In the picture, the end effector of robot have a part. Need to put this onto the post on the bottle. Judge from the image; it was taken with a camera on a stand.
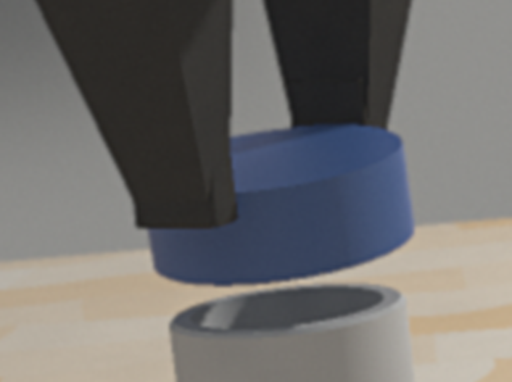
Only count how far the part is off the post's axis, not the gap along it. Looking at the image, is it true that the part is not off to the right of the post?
No
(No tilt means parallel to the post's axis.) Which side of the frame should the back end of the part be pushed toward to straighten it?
Right
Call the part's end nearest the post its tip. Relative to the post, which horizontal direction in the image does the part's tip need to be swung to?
Left
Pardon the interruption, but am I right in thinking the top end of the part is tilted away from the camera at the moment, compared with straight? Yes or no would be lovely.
No
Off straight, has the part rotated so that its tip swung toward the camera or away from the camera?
Away from the camera
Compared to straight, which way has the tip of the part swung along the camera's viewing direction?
Away from the camera
